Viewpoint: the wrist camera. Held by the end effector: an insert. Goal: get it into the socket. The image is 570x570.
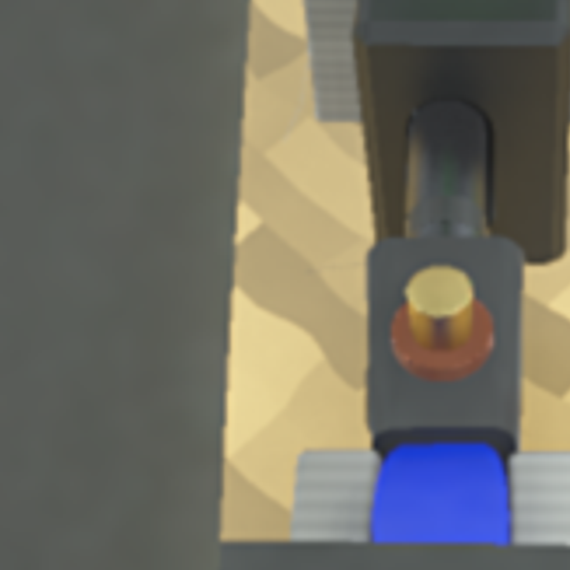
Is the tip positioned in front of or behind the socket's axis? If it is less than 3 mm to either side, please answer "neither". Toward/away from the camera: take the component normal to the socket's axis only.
neither
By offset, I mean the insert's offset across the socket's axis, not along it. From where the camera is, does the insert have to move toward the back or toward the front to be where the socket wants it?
back
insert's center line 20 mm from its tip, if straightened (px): (440, 334)
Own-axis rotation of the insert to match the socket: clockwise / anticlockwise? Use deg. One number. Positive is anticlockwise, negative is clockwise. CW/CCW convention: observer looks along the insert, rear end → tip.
0
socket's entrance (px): (451, 172)
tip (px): (449, 166)
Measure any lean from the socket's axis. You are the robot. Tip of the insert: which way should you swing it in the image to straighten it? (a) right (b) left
a
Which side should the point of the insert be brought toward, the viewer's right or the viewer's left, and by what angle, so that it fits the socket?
The viewer's right, 2°
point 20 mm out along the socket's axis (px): (443, 337)
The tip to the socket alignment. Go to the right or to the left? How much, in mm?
0 mm
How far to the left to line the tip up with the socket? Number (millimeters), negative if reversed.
0
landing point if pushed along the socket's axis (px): (450, 155)
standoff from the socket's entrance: 1 mm
